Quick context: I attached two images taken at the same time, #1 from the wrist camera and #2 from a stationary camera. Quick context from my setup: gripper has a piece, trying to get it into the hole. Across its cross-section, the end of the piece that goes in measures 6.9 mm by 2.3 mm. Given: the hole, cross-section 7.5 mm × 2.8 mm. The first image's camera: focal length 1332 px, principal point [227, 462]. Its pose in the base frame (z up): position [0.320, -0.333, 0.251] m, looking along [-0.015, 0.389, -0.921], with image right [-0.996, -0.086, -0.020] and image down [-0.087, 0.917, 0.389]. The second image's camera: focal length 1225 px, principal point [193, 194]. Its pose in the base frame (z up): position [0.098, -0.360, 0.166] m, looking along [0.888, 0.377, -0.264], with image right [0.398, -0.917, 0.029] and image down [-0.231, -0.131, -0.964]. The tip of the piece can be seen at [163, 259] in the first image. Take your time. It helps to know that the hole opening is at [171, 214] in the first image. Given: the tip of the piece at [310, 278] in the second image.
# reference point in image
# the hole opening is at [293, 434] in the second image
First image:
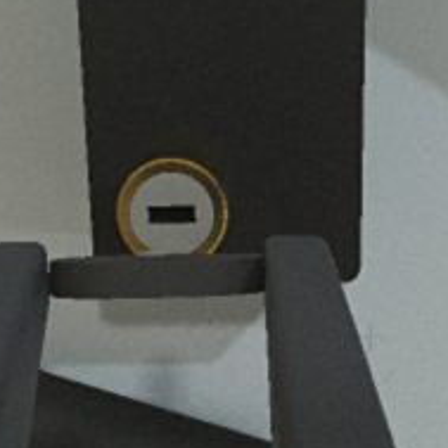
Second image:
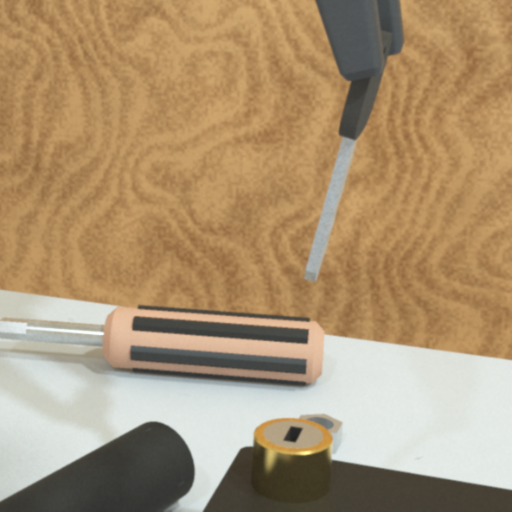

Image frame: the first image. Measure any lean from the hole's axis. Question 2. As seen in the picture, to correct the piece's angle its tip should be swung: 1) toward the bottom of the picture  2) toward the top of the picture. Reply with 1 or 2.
2

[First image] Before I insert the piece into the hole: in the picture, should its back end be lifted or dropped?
Dropped

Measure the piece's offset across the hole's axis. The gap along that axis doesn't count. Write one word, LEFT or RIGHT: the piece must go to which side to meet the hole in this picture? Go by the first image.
LEFT

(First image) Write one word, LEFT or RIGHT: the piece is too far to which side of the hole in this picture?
RIGHT

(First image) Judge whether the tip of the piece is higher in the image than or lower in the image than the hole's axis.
Higher

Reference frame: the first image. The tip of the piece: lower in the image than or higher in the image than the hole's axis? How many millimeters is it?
Higher, 2.1 mm

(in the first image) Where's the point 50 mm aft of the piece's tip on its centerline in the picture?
[156, 278]

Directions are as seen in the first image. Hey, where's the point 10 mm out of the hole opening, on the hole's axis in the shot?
[167, 229]

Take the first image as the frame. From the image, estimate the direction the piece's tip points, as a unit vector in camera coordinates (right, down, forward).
[-0.03, -0.18, 0.98]

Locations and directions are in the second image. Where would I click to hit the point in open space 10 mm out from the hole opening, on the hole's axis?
[295, 391]

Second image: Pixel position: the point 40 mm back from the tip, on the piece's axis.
[362, 97]

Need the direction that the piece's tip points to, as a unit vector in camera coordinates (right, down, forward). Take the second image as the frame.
[-0.21, 0.90, 0.37]

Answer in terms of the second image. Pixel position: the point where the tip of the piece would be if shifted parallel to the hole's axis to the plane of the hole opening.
[301, 438]

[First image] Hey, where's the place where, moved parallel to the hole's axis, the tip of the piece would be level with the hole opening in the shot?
[178, 200]
